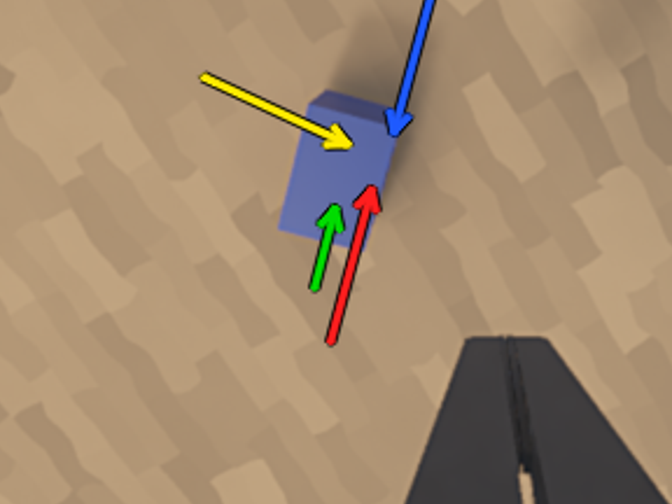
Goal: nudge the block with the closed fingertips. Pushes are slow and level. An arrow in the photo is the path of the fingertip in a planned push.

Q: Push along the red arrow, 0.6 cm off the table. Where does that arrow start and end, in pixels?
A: From (330, 341) to (371, 189)

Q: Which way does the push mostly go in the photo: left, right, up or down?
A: up

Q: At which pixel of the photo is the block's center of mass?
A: (344, 167)

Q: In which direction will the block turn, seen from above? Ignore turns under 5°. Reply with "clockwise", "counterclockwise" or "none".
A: counterclockwise
